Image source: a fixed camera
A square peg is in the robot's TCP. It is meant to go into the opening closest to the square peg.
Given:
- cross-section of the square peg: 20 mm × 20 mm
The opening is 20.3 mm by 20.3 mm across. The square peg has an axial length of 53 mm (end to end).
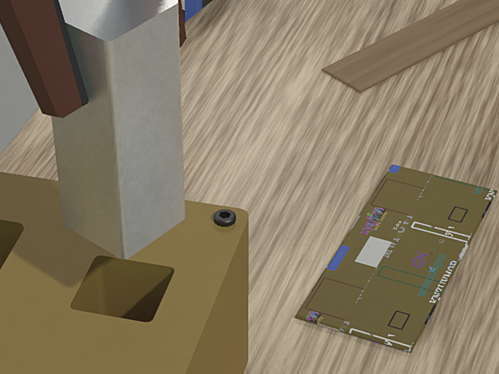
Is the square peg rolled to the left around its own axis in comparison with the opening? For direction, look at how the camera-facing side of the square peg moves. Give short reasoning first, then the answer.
Across its lower end, its midline runs from (91, 241) to (155, 198)
Matched to the opening, that would run from (109, 247) to (137, 192)
So it's rolled about 26° to the left
Answer: Yes
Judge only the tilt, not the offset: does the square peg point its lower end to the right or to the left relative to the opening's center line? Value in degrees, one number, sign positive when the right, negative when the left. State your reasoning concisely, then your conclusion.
Lower end at (124, 219)
50 mm back along its center line: (109, 19)
If it were straight, that would be at (109, 19)
The difference has a component of 0.0 px to the left
At about 5.09 px/mm, that's 0.0 / 5.09 = 0.0 mm
Its upper end leans asin(0.0 / 50) = 0° that way
Answer: 0
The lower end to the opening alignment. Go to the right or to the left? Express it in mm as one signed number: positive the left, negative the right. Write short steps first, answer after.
Lower end at (124, 219), opening at (123, 287)
Gap along the axis ≈ 25.2 mm
Pushed straight in, it lands at (130, 304)
Its miss has a component of 5.9 px to the right
Scale that way ≈ 4.27 px/mm
Offset = 5.9 / 4.27 = 1.4 mm
Answer: 1.4
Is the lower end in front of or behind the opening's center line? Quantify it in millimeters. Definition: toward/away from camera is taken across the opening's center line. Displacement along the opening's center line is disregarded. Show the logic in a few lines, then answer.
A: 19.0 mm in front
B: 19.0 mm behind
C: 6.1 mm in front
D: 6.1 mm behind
Lower end at (124, 219), opening at (123, 287)
Gap along the axis ≈ 25.2 mm
Pushed straight in, it lands at (130, 304)
Its miss has a component of 17.3 px toward the viewer
Scale that way ≈ 2.82 px/mm
Offset = 17.3 / 2.82 = 6.1 mm
Answer: C
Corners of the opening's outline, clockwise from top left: (96, 254), (176, 267), (151, 323), (68, 308)
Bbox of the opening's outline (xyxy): [68, 254, 176, 323]
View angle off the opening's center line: 49 degrees
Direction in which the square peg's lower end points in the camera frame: [0.05, 0.74, 0.67]
